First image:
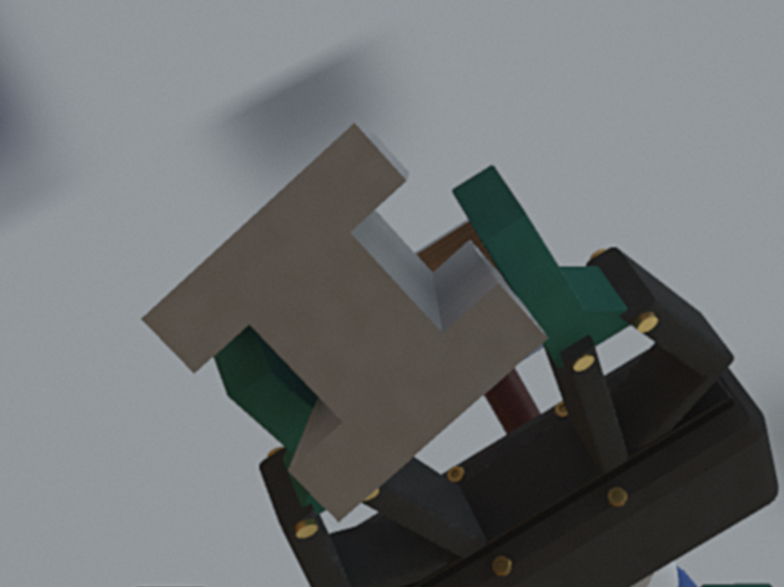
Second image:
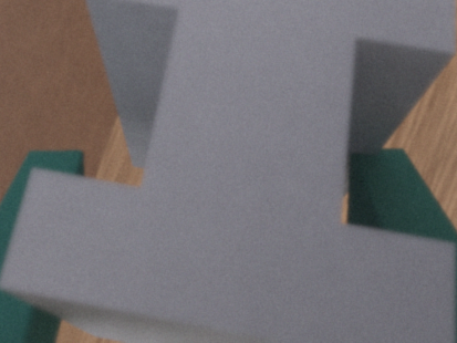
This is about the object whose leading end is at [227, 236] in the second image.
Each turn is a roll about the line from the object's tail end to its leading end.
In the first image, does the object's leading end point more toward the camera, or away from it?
Toward

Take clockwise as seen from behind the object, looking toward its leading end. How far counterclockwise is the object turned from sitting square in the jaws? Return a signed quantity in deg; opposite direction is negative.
-10

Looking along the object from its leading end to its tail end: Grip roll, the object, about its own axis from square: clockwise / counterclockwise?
Counterclockwise
